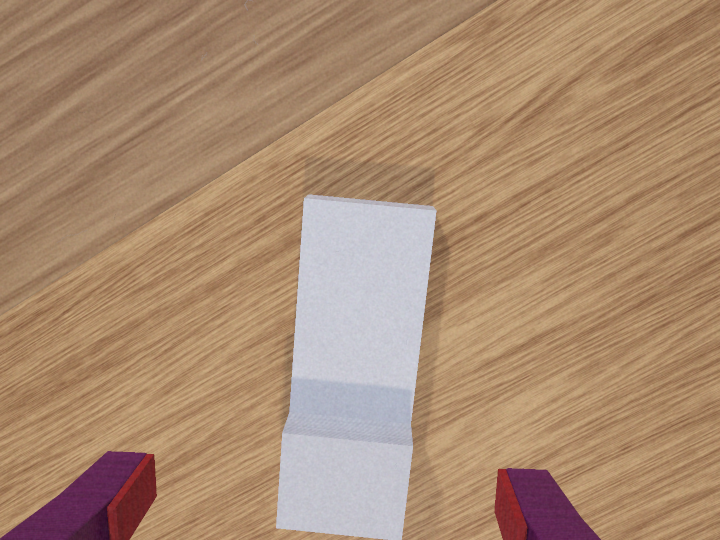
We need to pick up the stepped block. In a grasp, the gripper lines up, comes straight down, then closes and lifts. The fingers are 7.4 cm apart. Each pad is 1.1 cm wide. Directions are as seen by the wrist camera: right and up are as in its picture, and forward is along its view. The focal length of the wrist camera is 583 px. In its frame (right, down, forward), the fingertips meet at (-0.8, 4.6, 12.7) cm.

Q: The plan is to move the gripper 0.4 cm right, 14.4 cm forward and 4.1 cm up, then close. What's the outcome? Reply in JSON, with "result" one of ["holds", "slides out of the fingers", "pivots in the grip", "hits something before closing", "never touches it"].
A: {"result": "holds"}

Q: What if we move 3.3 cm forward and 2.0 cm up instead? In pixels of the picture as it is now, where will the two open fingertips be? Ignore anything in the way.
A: (198, 359) and (467, 369)
